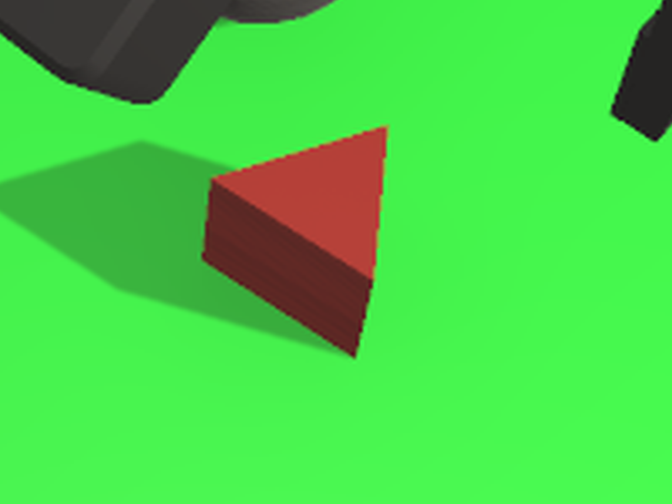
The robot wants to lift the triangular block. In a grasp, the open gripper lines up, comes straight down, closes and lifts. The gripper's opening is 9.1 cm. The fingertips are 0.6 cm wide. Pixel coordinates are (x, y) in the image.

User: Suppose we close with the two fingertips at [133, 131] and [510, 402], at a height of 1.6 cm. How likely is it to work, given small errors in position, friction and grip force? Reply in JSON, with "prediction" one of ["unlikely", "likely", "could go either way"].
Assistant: {"prediction": "could go either way"}
